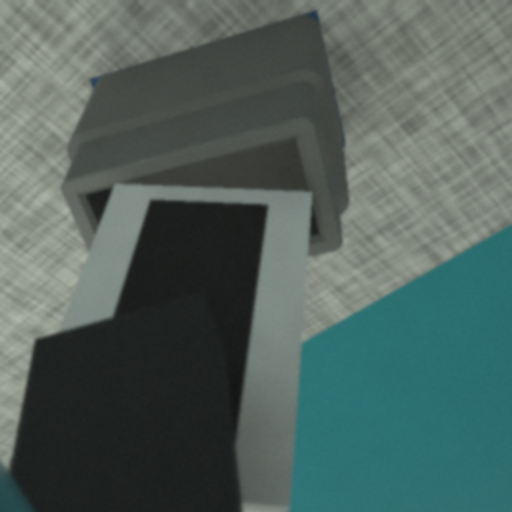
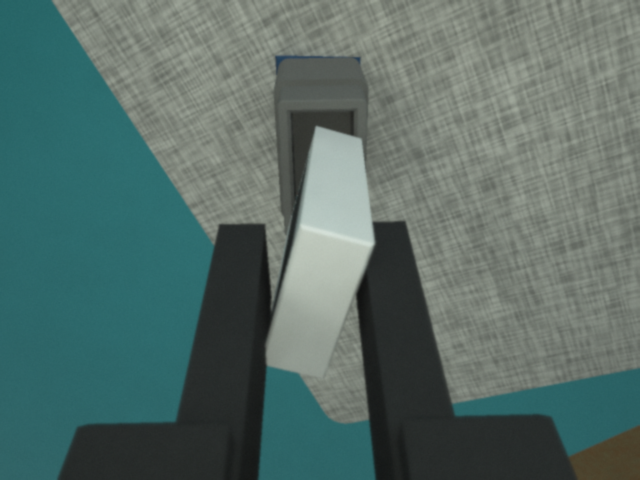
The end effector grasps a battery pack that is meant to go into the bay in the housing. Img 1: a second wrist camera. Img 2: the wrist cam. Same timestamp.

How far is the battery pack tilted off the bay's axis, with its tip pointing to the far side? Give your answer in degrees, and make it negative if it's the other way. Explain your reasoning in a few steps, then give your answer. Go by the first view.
Tip at (213, 220)
20 mm back along its center line: (198, 289)
If it were straight, that would be at (204, 282)
The difference has a component of 8.2 px to the far side
At about 5.09 px/mm, that's 8.2 / 5.09 = 1.6 mm
Its tail end leans asin(1.6 / 20) = 5° that way, so its tip points to the near side
=> -5
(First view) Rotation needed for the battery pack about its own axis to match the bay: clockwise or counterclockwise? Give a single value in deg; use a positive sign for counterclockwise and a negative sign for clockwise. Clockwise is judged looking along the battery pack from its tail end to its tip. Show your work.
Across its tip, its midline runs from (122, 216) to (306, 225)
Matched to the bay, that would run from (128, 237) to (304, 202)
So it's rolled about 16° clockwise
=> 16
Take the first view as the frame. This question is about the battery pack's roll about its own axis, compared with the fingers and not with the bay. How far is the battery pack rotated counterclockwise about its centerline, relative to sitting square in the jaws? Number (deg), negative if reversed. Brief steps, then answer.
Across its tip, its midline runs from (122, 216) to (306, 225)
Square in the fingers, that would run from (128, 237) to (304, 202)
So it's rolled about 16° clockwise
=> -16
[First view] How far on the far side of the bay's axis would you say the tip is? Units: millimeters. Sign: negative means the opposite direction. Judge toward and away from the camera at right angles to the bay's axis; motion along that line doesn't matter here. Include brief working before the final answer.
The first view: tip at (213, 220), bay at (202, 217)
The second view: tip at (323, 183), bay at (323, 173)
Let g be the gap along the axis, d the offset away from the first view's camera, and s the offset to the right in the first view
s ≈ 2.1 mm
In the first view it looks 0.3 mm out along the axis: 0.49 g + 0.87 d - 0.01 s = 0.3
In the second view it looks 3.1 mm out along the axis: 0.41 g - 0.42 d + 0.81 s = 3.1
Solving: g = 2.4 mm, d = -1.0 mm
=> -1.0
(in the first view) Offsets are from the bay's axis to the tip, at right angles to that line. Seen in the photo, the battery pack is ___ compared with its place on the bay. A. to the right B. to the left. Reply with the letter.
A
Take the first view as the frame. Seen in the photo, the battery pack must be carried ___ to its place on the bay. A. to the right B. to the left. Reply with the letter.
B
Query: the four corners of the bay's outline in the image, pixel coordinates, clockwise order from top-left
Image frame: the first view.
(84, 197), (296, 141), (320, 237), (121, 282)
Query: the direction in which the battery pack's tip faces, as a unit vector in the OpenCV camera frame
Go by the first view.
[0.15, -0.71, 0.69]
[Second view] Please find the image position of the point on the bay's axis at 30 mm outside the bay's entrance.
(326, 219)
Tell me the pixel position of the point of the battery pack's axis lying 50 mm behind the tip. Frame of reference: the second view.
(317, 262)
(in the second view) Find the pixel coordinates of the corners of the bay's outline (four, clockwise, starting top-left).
(290, 113), (354, 112), (352, 226), (295, 227)
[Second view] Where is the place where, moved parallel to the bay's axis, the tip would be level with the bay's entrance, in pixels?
(323, 180)
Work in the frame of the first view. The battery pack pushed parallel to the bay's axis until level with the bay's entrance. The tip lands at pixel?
(214, 214)
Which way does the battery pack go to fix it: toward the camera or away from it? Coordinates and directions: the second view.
Toward the camera, 2.3 mm.
